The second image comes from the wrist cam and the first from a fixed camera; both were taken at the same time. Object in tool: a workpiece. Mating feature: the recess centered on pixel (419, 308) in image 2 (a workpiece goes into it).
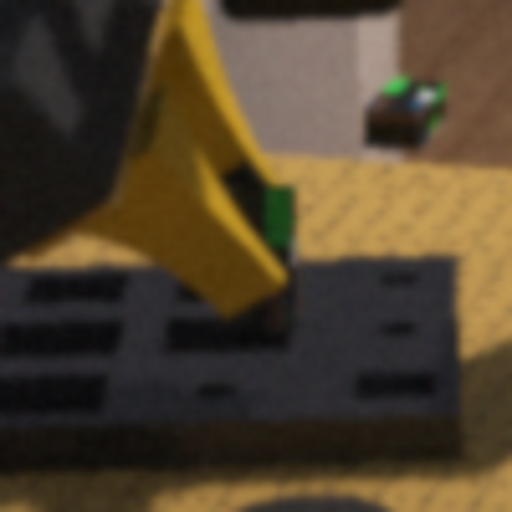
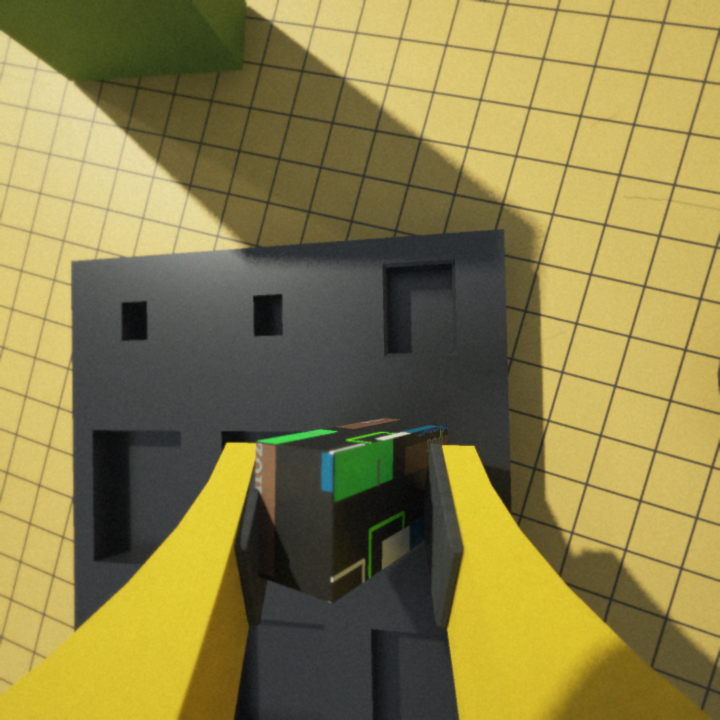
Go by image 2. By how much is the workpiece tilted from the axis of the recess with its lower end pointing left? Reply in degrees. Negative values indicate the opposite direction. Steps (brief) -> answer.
Lower end at [414, 469]
30 mm back along its center line: [309, 510]
If it were straight, that would be at [393, 522]
The difference has a component of 87.3 px left
At about 7.77 px/mm, that's 87.3 / 7.77 = 11.2 mm
Its top leans asin(11.2 / 30) = 22° that way, so its lower end points right
So: -22
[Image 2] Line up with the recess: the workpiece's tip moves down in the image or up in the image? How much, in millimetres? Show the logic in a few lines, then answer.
Lower end at [414, 469], recess at [419, 308]
Gap along the axis ≈ 14.2 mm
Pushed straight in, it lands at [420, 454]
Its miss has a component of 146.1 px down in the image
Scale that way ≈ 4.74 px/mm
Offset = 146.1 / 4.74 = 30.8 mm
So: 30.8 mm up
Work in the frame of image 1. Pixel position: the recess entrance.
[394, 384]
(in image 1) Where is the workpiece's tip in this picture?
[259, 331]
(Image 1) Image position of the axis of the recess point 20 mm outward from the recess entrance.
[390, 305]
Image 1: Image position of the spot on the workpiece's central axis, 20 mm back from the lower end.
[257, 245]
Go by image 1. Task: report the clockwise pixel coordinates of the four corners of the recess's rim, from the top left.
[355, 373], [433, 371], [433, 395], [353, 397]
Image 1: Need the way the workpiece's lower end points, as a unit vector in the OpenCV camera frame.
[0.02, 1.00, 0.02]
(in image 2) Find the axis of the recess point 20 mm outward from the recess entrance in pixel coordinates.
[410, 295]
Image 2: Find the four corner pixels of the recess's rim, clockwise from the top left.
[385, 266], [451, 262], [453, 352], [387, 353]
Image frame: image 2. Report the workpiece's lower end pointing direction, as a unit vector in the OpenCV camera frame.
[0.55, 0.01, 0.83]
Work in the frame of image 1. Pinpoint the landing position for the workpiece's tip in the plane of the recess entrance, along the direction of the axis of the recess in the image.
[263, 387]
